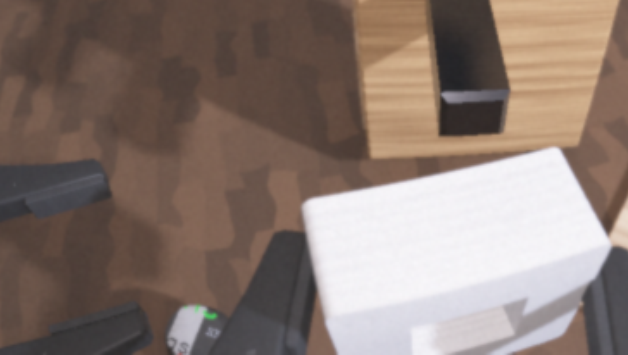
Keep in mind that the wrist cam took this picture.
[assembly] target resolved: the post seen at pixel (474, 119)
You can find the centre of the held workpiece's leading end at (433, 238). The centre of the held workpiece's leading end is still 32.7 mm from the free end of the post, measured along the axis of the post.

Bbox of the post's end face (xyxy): [446, 99, 504, 137]
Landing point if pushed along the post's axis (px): (419, 88)
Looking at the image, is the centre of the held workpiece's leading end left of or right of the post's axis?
Left
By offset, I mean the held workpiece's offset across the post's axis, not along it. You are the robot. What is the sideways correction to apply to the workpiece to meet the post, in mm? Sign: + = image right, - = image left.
+10.1 mm
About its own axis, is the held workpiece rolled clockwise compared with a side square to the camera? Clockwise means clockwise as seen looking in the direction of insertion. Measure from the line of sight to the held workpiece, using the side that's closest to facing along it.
Yes
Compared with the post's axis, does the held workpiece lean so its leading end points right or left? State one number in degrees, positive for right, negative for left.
-11
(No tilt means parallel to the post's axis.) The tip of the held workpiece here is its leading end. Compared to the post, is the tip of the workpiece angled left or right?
Left.
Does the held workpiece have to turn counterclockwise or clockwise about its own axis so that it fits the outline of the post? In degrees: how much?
0°
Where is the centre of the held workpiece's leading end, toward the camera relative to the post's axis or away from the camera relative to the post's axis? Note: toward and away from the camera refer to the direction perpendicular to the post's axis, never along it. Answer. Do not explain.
Toward
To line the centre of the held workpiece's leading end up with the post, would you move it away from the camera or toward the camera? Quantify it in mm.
11.5 mm away
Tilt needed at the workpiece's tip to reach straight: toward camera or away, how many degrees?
Away, 2°
